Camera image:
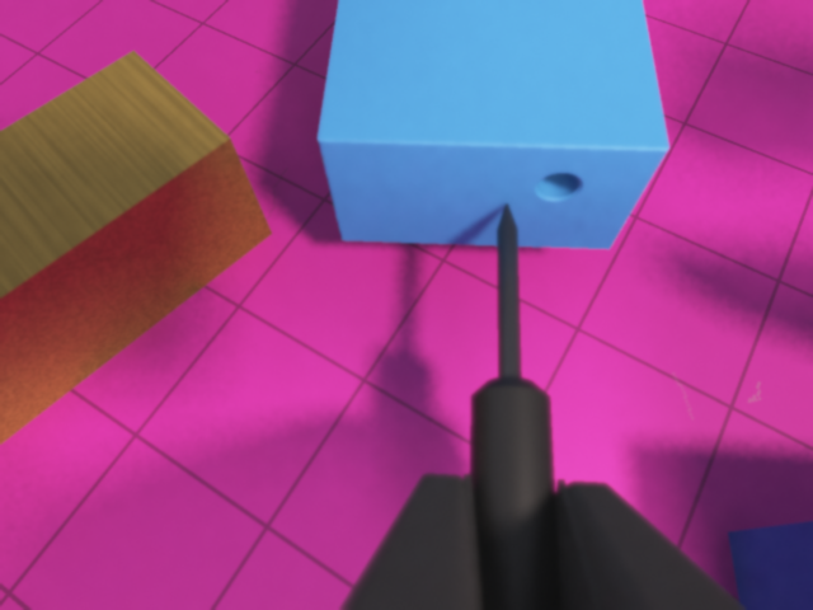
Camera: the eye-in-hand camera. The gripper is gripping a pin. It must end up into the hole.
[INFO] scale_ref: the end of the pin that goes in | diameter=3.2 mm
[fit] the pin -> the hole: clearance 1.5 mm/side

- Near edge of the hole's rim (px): (559, 174)
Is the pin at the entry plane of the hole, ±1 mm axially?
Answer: Yes
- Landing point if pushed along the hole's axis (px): (506, 203)
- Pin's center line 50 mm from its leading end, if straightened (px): (516, 548)
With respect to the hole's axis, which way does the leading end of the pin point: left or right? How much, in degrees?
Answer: 0 deg
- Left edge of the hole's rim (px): (537, 189)
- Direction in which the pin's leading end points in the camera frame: [0.06, -0.90, 0.43]
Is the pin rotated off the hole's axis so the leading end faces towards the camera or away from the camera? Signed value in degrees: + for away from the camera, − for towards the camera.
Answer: 0
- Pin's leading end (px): (506, 204)
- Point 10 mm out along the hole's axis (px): (563, 244)
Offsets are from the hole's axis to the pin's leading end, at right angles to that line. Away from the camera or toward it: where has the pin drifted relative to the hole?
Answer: Away from it
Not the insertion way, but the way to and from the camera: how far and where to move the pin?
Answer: 3 mm closer to the camera
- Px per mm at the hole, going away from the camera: 4.0
